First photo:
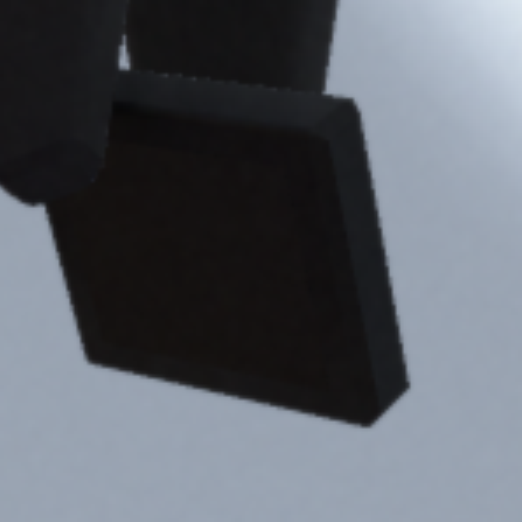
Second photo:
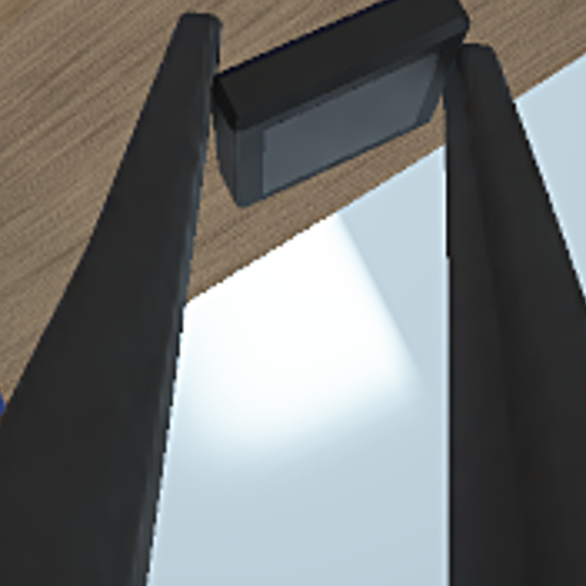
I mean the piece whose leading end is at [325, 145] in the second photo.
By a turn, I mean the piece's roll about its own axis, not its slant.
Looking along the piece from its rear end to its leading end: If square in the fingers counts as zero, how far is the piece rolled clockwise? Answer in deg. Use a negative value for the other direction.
-31
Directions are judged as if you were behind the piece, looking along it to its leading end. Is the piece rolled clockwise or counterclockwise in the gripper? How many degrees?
Counterclockwise, 31 deg
